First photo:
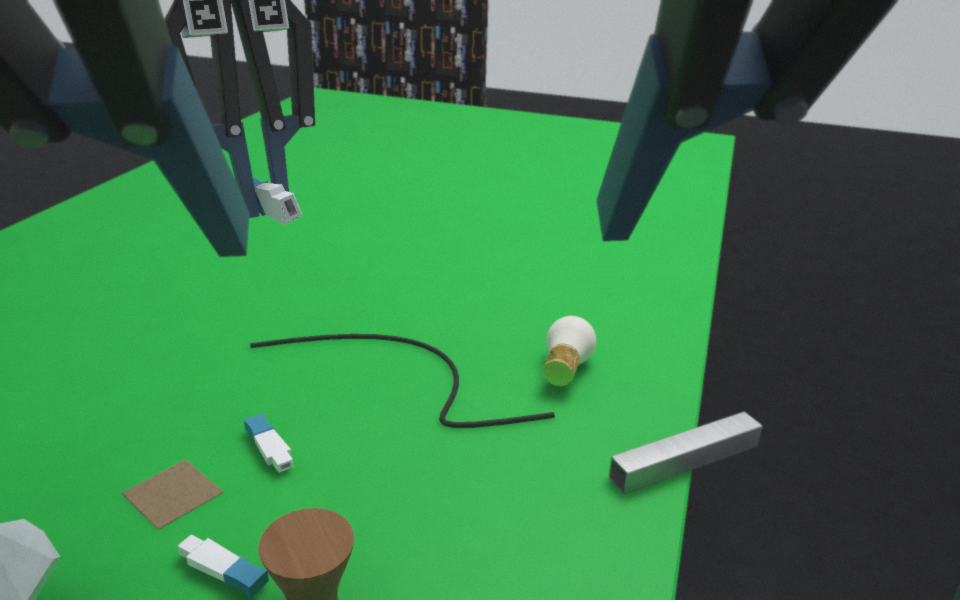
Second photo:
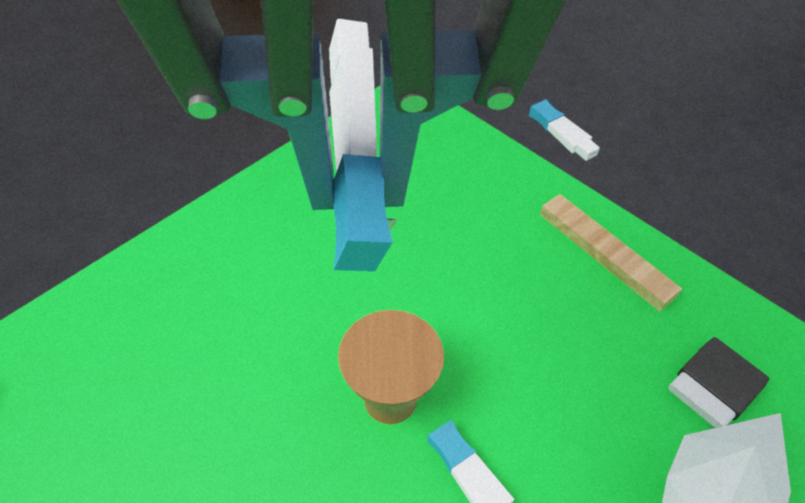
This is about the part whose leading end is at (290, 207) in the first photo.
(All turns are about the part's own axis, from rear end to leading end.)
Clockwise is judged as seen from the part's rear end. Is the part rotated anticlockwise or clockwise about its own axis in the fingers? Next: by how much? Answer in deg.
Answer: 13.6 degrees clockwise

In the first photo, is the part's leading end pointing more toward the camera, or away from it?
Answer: Toward

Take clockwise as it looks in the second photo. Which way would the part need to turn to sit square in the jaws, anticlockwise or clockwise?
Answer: Anticlockwise
